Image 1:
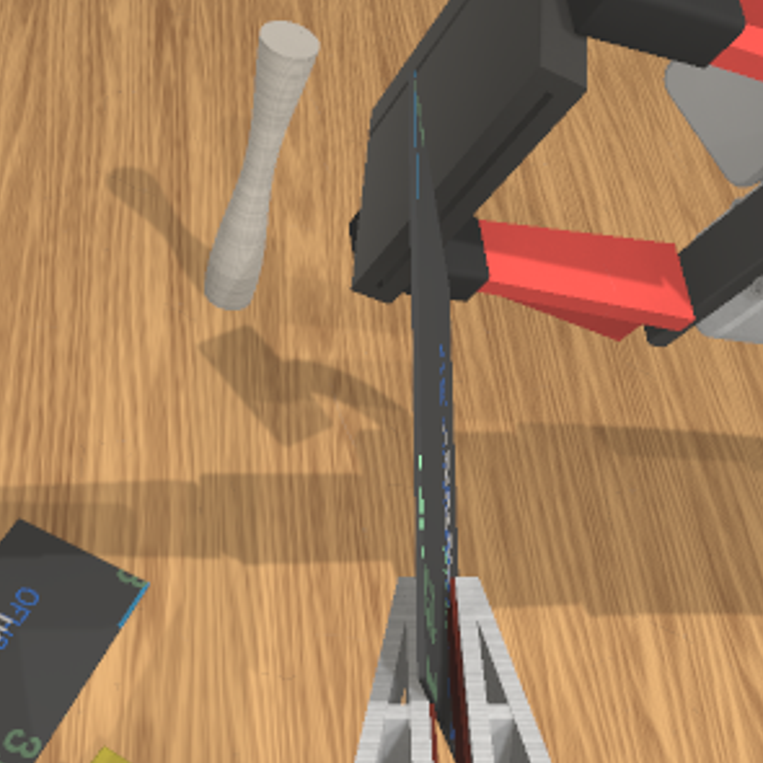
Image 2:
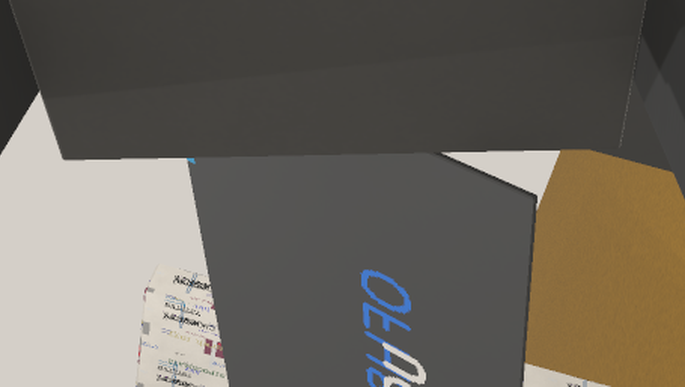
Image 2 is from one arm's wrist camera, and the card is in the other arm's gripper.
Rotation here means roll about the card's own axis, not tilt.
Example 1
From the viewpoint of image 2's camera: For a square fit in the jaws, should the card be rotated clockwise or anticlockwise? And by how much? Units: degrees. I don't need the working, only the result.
8.6° anticlockwise
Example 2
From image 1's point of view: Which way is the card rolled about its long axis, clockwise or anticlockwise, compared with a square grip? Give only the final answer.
Anticlockwise
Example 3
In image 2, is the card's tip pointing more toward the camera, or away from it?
Toward
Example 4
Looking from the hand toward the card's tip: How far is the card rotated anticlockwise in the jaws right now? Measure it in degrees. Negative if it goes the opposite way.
8.6
